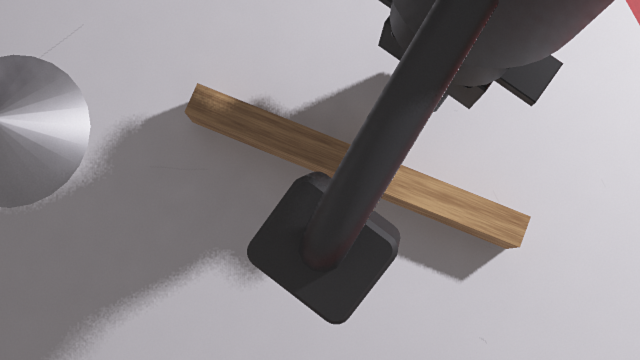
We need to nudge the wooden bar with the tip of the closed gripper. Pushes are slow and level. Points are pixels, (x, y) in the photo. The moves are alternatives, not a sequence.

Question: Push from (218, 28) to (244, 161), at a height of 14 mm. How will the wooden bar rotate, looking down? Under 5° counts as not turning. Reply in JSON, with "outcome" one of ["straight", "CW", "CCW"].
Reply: {"outcome": "CCW"}

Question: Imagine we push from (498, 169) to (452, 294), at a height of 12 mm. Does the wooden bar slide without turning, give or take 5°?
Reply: No

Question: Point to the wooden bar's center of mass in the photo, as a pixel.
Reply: (354, 167)

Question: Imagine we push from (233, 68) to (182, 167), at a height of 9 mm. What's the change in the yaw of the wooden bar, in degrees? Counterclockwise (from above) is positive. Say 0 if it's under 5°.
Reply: 27

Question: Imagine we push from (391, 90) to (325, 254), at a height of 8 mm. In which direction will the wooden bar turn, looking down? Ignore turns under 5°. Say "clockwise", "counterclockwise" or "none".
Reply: clockwise

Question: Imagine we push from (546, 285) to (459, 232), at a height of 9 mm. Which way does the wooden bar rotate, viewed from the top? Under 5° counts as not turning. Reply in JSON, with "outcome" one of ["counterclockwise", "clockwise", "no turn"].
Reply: {"outcome": "no turn"}

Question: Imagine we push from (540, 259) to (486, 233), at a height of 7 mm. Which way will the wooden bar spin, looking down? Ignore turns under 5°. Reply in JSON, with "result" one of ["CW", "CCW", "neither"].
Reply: {"result": "neither"}
